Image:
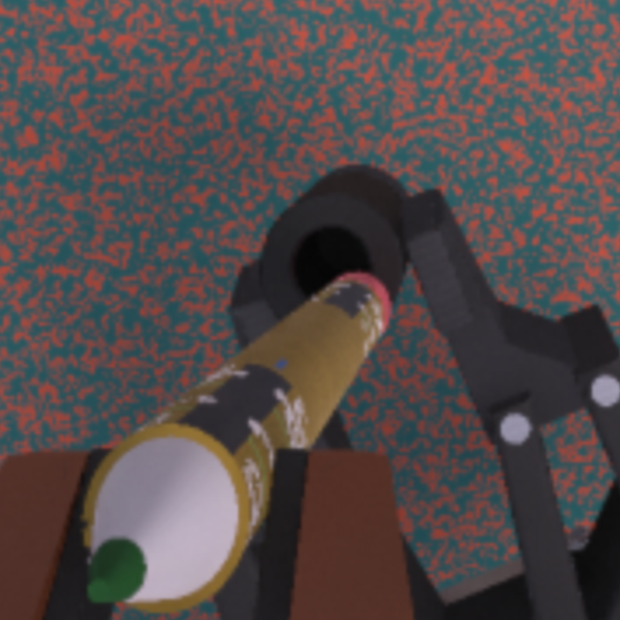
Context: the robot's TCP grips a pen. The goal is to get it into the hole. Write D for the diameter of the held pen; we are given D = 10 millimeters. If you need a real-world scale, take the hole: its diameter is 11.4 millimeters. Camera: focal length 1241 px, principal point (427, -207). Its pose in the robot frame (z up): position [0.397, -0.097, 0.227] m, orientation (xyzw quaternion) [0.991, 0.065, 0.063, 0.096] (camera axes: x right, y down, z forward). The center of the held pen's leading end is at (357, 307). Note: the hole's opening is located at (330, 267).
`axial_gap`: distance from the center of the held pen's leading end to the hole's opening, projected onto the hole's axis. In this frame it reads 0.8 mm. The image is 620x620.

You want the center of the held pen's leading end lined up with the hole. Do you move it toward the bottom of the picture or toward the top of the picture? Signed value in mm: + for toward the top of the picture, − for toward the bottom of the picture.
5.5
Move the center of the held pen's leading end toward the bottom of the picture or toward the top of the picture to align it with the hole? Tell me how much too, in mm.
Up, 5.5 mm
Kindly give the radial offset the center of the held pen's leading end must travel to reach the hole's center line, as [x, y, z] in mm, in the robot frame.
[-4.5, 4.4, -2.7]
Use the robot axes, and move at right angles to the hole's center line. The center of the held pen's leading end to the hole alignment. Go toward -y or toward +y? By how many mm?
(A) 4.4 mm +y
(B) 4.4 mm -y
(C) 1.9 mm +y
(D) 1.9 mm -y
A
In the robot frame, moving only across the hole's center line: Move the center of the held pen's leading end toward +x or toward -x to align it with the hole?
-x
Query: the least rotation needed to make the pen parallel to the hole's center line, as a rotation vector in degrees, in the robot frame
[6, 1, 1]
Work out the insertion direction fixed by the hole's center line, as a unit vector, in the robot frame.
[0.20, -0.36, -0.91]
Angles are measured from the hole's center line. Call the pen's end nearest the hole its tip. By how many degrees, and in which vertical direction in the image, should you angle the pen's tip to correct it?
6° up
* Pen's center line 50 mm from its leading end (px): (312, 356)
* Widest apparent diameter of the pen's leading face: 58 px
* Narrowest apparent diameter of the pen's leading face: 53 px
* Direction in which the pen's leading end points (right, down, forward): [0.04, 0.29, 0.96]
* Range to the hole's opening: 20.0 cm
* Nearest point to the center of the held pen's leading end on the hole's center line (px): (330, 268)
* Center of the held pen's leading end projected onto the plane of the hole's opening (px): (357, 306)
